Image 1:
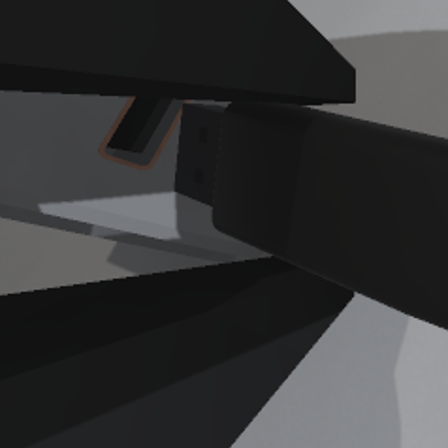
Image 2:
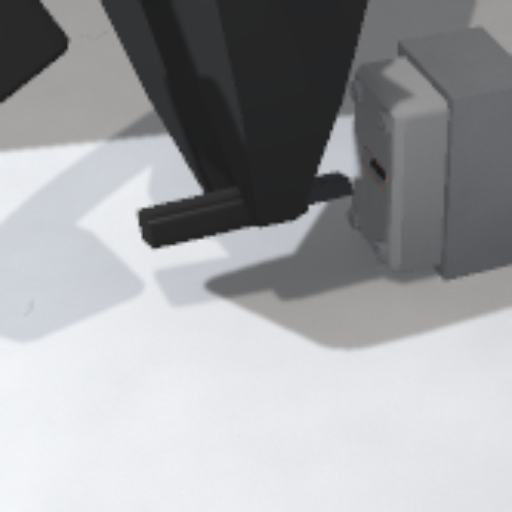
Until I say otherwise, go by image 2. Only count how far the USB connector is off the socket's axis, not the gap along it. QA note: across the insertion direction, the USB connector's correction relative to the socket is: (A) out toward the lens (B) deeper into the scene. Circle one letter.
A
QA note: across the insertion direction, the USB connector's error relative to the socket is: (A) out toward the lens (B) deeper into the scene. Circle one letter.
B
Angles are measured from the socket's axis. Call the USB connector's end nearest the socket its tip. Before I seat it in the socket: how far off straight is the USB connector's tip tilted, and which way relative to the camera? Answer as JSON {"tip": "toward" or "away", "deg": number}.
{"tip": "toward", "deg": 7}
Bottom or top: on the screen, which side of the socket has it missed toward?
bottom
